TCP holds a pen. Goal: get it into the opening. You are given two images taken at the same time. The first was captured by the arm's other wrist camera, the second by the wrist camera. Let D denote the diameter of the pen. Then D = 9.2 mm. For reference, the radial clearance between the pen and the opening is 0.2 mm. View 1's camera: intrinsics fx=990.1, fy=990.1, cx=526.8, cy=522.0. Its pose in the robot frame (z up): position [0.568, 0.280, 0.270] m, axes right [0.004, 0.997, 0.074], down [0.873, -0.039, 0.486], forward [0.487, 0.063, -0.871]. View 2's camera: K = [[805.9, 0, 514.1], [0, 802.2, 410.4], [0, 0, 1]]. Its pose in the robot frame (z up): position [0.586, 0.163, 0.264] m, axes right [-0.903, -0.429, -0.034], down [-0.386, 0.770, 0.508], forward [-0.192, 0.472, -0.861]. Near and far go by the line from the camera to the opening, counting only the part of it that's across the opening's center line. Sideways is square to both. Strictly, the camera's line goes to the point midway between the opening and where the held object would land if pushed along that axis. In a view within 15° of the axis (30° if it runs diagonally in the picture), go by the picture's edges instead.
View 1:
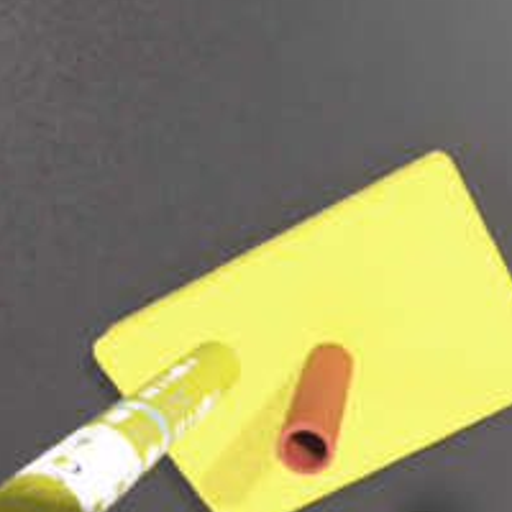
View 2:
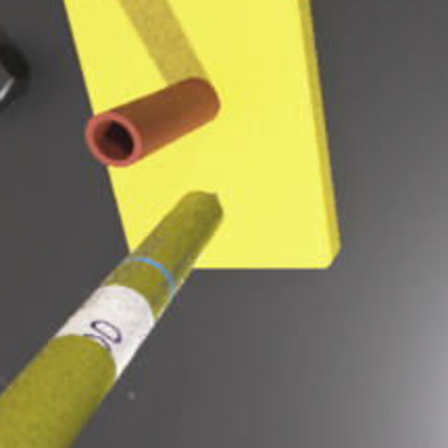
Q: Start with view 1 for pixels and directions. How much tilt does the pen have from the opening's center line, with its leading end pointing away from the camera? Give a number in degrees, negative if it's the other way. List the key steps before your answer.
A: Leading end at (236, 349)
50 mm back along its center line: (144, 425)
If it were straight, that would be at (172, 465)
The difference has a component of 26.1 px towards the camera
At about 6.2 px/mm, that's 26.1 / 6.2 = 4.2 mm
Its tail end leans asin(4.2 / 50) = 5° that way, so its leading end points away from the camera
Answer: 5
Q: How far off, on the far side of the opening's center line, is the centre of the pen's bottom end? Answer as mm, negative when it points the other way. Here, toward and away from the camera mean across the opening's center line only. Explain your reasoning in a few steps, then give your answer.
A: View 1: leading end at (236, 349), opening at (305, 450)
View 2: leading end at (216, 193), opening at (113, 140)
Let g be the gap along the axis, d the offset away from view 1's camera, and s the offset to the right in view 1
s ≈ -19.8 mm
In view 1 it looks -14.6 mm out along the axis: 0.44 g + 0.89 d + 0.09 s = -14.6
In view 2 it looks 17.9 mm across the axis (down is positive): -0.96 d + 0.28 s = 17.9
Solving: g = 20.3 mm, d = -24.4 mm
Answer: -24.4
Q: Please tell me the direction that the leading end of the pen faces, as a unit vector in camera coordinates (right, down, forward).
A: [-0.01, -0.38, 0.93]
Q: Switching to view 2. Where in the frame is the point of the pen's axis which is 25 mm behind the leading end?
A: (188, 228)
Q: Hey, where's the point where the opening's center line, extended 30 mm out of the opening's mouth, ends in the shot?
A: (46, 172)
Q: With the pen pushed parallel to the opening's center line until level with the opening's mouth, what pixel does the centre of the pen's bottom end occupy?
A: (245, 170)
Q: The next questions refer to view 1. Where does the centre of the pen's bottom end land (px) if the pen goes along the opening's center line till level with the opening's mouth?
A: (254, 315)
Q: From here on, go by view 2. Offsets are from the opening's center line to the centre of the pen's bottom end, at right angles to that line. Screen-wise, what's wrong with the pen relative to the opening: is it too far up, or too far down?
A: It's too far down on the screen.
